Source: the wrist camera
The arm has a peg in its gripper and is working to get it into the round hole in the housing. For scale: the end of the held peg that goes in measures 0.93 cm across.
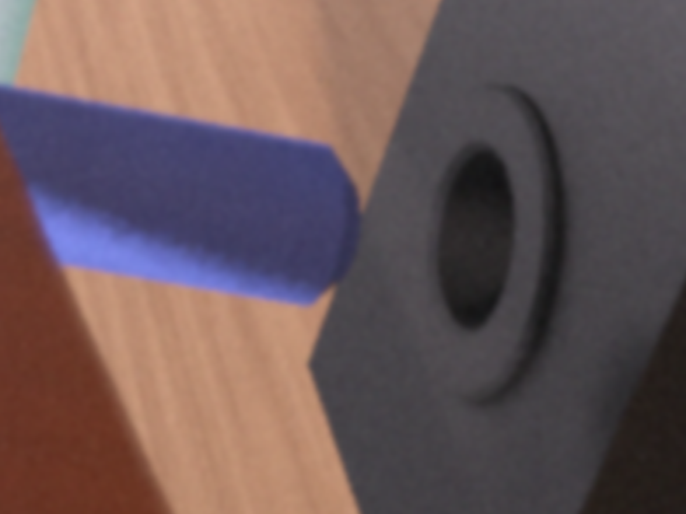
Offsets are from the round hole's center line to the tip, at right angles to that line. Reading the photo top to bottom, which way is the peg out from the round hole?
Toward the bottom
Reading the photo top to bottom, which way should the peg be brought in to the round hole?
Toward the top
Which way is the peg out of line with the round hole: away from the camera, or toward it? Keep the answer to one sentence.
It is out of line toward the camera.
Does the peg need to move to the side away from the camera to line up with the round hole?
Yes
